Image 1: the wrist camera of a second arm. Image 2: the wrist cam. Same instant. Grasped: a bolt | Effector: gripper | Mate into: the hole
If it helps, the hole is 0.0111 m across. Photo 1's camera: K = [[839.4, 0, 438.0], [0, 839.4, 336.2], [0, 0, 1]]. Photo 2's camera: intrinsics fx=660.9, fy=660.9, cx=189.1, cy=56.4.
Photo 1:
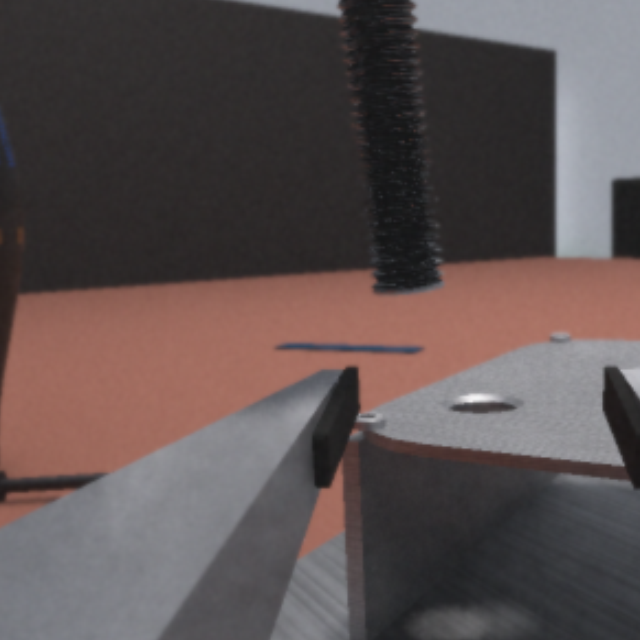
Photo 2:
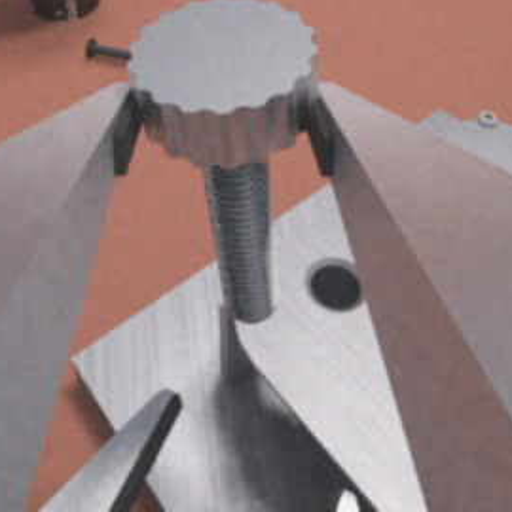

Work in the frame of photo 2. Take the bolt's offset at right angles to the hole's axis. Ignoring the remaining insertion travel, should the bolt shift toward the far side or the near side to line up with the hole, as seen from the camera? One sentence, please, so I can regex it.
It should shift toward the far side.
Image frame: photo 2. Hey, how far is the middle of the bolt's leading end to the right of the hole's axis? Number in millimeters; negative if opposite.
-16
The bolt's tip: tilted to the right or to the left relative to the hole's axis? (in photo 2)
right
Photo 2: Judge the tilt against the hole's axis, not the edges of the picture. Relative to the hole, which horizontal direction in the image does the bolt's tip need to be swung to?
Left
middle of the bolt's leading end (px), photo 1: (408,290)
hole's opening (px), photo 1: (482,403)
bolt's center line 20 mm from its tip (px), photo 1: (391,135)
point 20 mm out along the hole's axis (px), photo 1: (480,281)
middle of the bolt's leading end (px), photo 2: (250,300)
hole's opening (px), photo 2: (336,284)
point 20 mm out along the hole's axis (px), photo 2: (346,226)
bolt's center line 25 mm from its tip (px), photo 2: (240,210)
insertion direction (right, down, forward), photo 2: [0.03, 0.79, 0.62]
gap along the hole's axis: 21 mm
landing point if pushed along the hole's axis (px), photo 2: (248,358)
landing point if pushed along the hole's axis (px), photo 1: (413,443)
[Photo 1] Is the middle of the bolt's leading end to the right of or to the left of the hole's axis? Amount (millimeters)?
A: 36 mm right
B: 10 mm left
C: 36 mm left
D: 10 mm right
B
